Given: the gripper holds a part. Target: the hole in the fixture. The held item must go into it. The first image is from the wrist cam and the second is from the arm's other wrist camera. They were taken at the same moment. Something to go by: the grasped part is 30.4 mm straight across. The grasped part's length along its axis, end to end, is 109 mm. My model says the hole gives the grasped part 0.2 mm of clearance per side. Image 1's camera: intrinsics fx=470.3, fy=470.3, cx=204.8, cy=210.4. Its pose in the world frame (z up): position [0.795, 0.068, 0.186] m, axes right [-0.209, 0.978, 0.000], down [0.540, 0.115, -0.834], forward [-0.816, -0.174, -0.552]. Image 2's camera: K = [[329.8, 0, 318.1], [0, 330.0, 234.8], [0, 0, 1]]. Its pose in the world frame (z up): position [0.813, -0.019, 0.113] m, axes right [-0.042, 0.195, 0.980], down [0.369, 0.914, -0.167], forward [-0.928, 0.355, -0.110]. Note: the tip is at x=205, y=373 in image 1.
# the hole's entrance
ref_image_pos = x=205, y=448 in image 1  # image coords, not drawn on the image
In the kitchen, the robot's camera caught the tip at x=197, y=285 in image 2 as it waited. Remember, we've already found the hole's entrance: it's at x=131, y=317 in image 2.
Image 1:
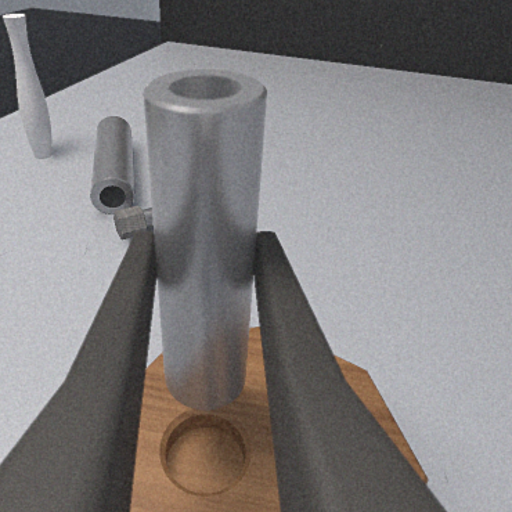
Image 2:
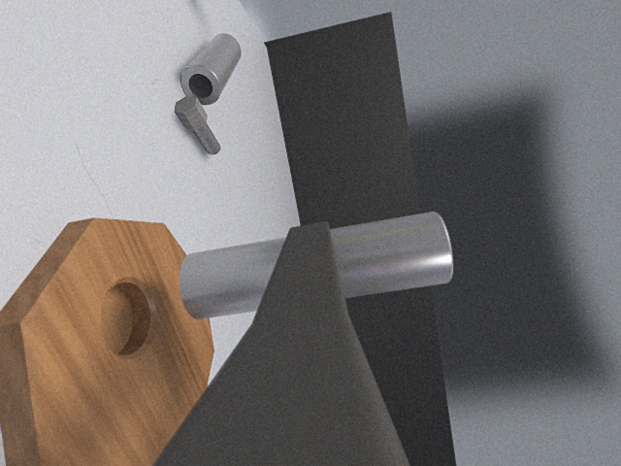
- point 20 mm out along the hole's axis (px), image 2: x=175, y=310
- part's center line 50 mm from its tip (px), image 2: x=304, y=268
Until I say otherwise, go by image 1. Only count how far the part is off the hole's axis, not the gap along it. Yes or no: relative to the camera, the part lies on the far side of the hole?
Yes
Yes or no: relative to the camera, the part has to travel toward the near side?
Yes
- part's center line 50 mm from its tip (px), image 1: x=205, y=271
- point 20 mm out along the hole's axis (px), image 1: x=205, y=416
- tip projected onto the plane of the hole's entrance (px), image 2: x=146, y=293
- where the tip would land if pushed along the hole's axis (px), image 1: x=205, y=413
